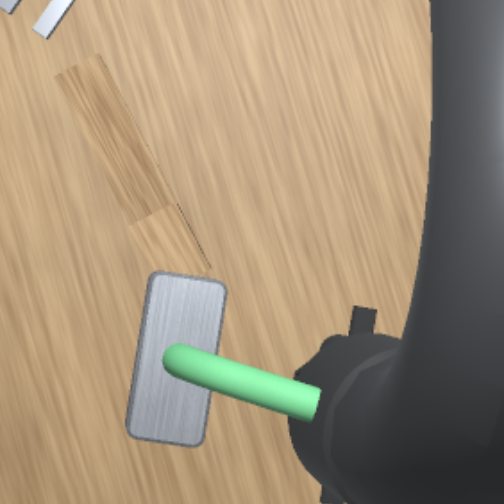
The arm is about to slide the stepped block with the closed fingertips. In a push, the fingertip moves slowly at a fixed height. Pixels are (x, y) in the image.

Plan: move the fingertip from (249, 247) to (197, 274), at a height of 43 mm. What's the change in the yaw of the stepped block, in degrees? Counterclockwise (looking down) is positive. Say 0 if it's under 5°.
-8
